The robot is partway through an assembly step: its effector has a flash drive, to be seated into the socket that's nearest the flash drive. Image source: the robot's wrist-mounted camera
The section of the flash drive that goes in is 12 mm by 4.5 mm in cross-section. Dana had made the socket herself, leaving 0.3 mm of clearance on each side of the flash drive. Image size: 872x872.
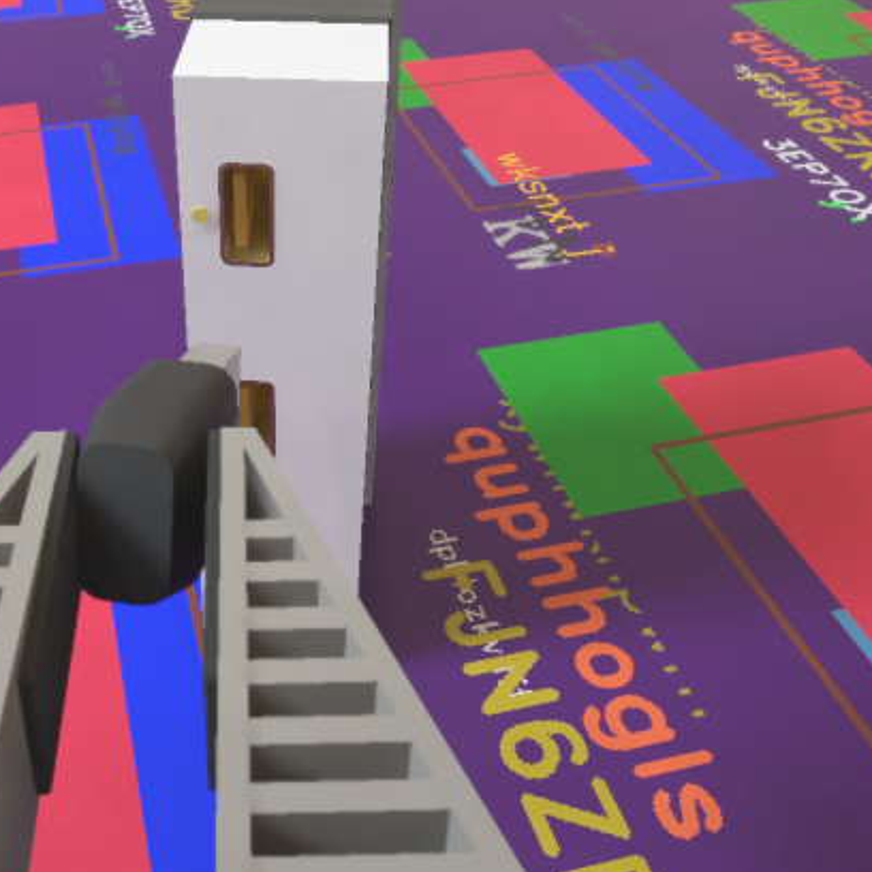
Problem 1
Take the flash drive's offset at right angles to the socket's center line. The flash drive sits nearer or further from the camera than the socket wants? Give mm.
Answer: Further, 3.9 mm.

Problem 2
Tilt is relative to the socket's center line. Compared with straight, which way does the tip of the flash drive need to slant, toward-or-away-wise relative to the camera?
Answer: Toward the camera

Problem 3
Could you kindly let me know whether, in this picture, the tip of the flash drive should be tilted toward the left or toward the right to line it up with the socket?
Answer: The tip should be tilted toward the left.

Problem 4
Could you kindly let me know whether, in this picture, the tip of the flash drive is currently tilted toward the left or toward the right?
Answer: The tip is tilted toward the right.

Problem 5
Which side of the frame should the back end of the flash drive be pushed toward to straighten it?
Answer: Right
